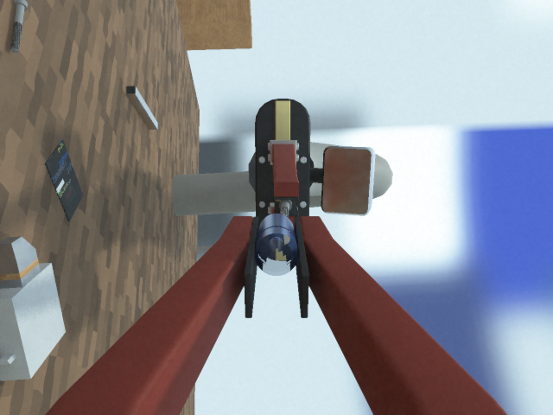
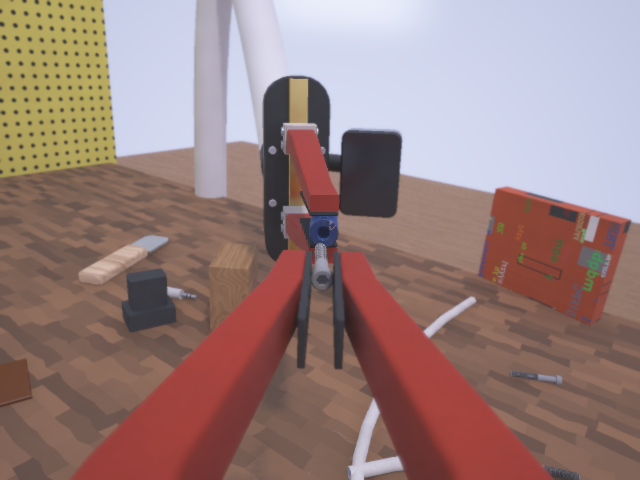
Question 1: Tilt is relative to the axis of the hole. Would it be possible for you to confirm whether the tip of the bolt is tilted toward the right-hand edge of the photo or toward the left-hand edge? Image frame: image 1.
It is tilted toward the left-hand edge.
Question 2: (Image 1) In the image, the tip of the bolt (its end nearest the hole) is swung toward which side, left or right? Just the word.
left
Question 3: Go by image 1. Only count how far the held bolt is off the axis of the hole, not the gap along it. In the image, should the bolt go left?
Yes
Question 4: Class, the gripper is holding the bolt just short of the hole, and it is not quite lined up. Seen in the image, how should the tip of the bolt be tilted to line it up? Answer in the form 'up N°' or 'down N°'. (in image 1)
up 1.6°
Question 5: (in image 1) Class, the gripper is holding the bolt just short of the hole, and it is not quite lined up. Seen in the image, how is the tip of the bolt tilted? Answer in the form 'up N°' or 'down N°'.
down 1.6°
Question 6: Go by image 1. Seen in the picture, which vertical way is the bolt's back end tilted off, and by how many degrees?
Up, 1.6°
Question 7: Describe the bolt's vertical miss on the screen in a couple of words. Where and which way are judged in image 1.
Too far down
